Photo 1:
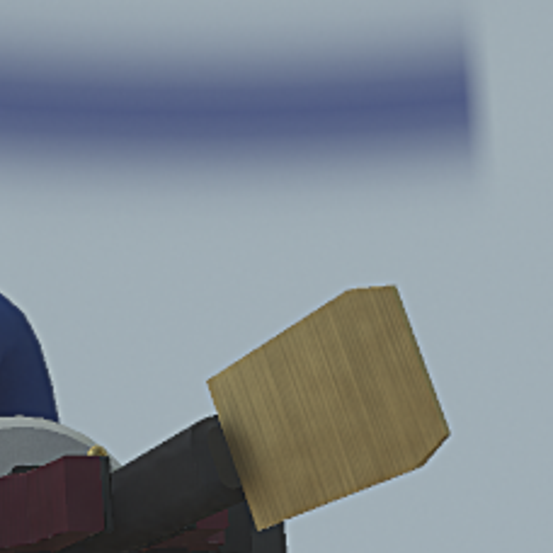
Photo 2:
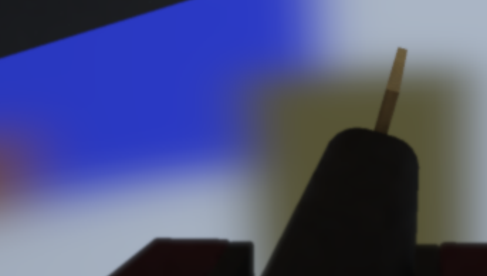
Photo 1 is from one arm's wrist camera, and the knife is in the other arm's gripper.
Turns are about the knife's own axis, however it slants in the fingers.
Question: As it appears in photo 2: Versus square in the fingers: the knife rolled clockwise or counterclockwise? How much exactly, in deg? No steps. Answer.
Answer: Clockwise, 15°
